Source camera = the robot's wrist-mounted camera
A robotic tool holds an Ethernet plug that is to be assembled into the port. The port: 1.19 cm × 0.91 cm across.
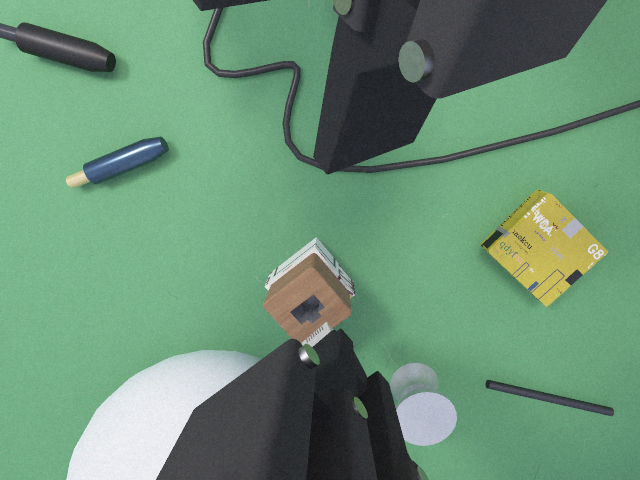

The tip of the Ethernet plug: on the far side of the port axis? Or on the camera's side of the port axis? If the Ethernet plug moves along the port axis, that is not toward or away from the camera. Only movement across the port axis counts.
far side

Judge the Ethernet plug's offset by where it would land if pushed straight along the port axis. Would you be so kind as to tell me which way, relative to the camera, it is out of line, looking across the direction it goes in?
Away from the camera
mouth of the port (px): x=307, y=309
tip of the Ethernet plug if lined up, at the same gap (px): x=305, y=325

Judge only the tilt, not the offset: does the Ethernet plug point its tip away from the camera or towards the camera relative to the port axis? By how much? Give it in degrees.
away, 8 degrees
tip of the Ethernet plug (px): x=319, y=338
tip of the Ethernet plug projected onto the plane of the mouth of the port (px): x=320, y=322
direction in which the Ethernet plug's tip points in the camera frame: [-0.17, -0.14, 0.98]
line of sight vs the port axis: 25 degrees

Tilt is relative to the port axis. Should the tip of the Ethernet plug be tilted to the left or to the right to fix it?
The tip should be tilted to the right.

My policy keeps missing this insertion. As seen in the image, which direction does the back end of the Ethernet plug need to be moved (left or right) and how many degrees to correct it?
Left, 9 degrees
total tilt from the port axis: 12 degrees
